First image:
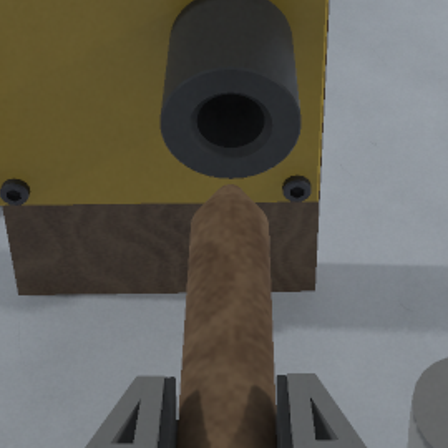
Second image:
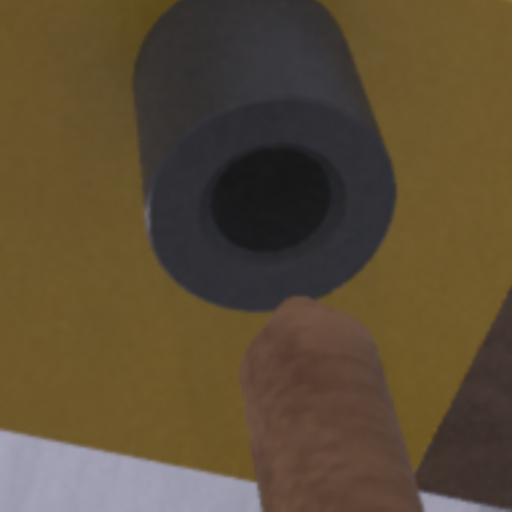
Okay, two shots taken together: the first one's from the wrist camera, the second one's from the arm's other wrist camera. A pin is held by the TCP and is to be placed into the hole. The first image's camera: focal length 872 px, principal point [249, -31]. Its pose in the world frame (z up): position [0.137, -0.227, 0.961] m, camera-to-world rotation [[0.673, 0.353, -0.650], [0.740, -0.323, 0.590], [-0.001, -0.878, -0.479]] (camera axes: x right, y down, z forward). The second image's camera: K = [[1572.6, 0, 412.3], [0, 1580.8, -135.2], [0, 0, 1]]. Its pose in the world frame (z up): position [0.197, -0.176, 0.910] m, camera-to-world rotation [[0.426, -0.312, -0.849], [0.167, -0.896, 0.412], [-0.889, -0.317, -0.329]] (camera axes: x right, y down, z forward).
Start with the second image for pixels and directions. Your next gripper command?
It's lined up and straight, so guide it straight in.
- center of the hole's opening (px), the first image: [230, 126]
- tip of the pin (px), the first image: [230, 193]
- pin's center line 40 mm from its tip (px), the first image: [227, 410]
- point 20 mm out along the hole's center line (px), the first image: [230, 201]
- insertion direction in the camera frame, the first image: [-0.02, -0.48, 0.88]
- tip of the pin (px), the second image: [297, 314]
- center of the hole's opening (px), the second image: [273, 208]
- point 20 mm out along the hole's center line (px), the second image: [300, 326]
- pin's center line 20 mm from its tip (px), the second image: [331, 464]
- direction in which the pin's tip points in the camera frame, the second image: [-0.21, -0.36, 0.91]
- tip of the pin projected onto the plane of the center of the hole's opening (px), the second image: [272, 208]
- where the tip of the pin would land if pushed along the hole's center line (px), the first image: [230, 126]
